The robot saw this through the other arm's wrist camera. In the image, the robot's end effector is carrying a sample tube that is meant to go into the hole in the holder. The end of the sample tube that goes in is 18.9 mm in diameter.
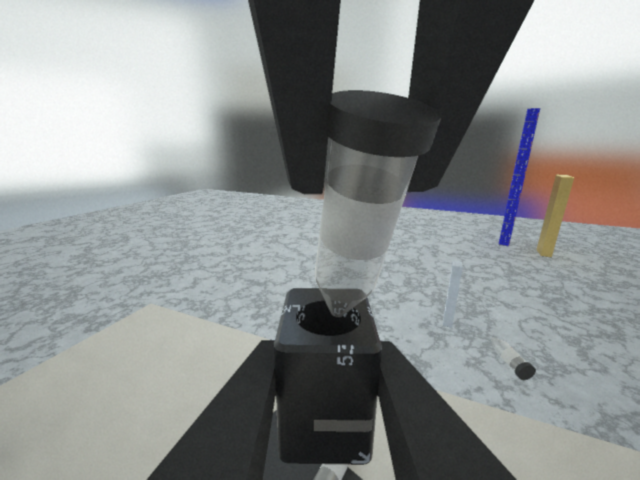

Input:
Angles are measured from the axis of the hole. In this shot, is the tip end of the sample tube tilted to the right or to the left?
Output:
It's tilted to the left.
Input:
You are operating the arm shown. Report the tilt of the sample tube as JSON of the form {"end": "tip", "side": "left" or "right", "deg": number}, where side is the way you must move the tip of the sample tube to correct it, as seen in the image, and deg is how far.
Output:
{"end": "tip", "side": "right", "deg": 6}
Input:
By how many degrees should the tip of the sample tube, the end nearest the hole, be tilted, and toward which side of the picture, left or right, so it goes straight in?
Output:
6° to the right
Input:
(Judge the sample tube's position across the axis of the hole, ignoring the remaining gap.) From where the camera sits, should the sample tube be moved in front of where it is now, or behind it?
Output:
in front
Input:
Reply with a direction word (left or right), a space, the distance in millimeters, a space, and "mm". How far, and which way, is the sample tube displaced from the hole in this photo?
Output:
right 3.1 mm
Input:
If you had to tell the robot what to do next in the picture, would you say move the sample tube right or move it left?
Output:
I'd say move it left.
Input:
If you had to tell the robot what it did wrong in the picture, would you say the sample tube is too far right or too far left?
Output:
I'd say it's too far right.
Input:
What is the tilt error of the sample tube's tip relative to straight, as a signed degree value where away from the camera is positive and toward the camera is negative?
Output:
+21°
